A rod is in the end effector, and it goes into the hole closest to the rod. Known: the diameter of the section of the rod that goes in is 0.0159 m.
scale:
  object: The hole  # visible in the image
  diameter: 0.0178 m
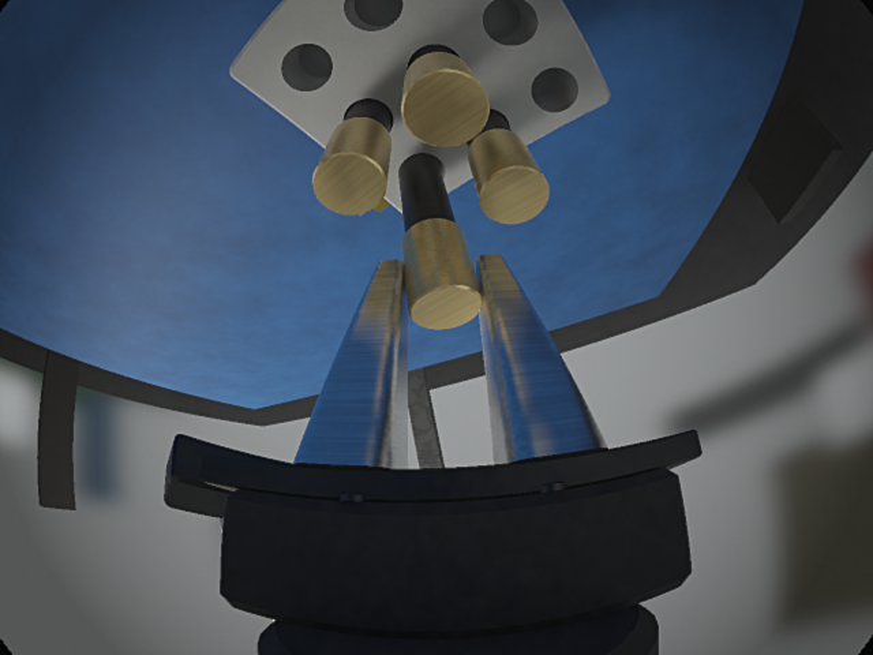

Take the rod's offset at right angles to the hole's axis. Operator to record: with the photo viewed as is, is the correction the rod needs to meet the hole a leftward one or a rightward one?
Rightward
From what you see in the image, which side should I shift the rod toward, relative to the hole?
The right
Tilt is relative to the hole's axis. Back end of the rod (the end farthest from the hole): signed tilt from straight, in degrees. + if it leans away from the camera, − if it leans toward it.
2°
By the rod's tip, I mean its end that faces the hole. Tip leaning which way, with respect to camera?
Toward the camera.
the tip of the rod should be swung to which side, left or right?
right
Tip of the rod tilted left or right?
Left
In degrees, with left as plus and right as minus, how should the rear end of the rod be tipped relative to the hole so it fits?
+5°
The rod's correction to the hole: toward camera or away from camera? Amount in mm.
Away from camera, 1.7 mm.
